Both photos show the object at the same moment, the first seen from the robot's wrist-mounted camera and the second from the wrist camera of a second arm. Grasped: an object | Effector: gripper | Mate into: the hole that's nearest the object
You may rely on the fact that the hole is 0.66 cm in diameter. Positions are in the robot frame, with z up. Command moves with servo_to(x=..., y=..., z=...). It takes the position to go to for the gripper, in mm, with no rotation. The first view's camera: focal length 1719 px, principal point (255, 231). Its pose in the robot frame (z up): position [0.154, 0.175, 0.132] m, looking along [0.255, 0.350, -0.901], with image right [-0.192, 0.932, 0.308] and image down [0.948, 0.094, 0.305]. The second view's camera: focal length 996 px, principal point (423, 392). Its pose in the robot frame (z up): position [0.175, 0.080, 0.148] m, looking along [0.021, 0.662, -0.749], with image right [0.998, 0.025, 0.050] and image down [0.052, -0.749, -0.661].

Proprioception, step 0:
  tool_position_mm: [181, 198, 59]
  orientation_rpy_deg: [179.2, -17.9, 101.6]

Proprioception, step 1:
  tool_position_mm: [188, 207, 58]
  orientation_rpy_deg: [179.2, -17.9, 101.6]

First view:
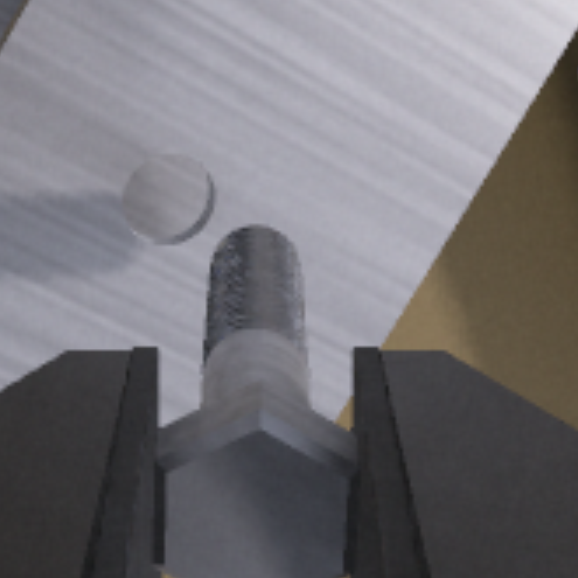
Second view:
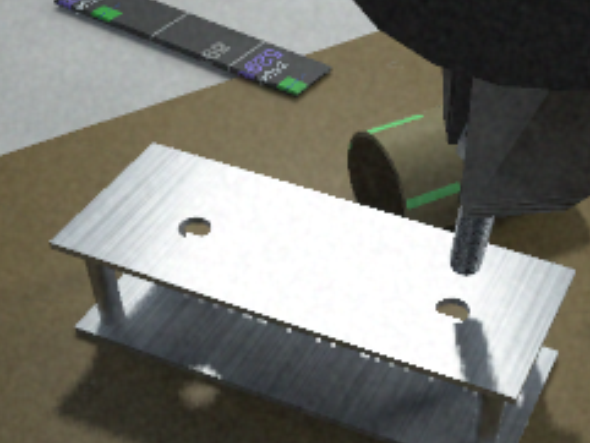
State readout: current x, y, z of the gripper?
[188, 207, 58]

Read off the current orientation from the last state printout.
[179.2, -17.9, 101.6]

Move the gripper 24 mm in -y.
servo_to(x=188, y=183, z=58)

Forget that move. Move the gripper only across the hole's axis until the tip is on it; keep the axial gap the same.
servo_to(x=186, y=203, z=58)
